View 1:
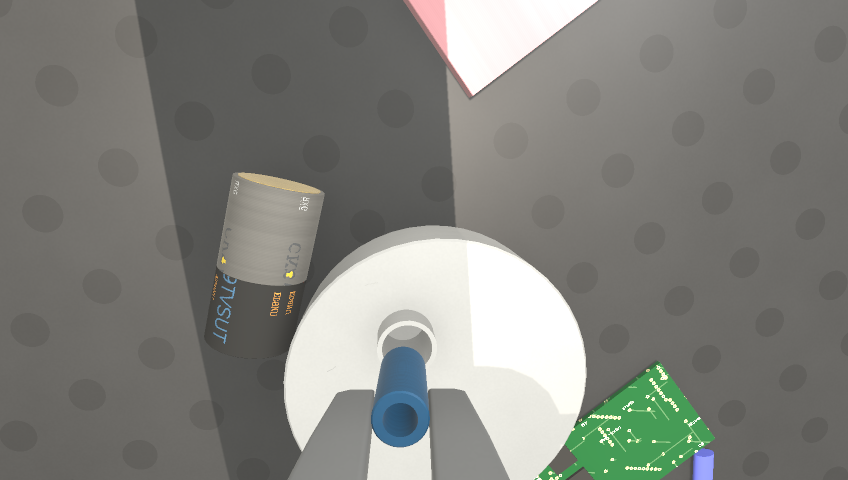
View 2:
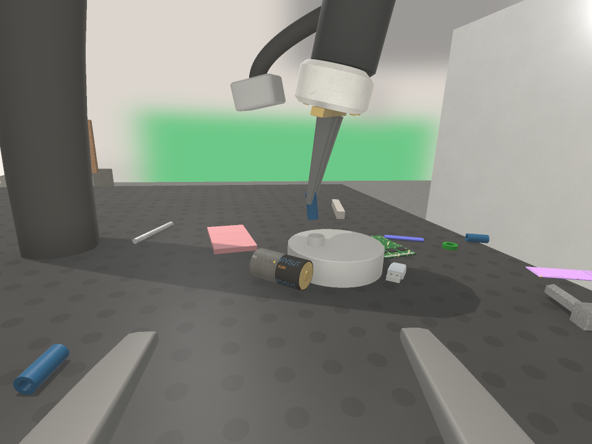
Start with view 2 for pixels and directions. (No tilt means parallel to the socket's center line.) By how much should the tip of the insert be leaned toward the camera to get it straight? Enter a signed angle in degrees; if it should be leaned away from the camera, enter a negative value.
2°

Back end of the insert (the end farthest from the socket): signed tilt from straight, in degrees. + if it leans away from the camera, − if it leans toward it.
-2°

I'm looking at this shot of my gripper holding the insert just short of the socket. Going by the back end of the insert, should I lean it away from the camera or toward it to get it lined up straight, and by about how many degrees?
Away from the camera, 2°

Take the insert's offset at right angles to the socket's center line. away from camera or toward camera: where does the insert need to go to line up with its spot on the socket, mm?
away from camera, 1.1 mm

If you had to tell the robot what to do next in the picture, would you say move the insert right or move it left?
I'd say move it right.

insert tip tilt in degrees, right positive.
7
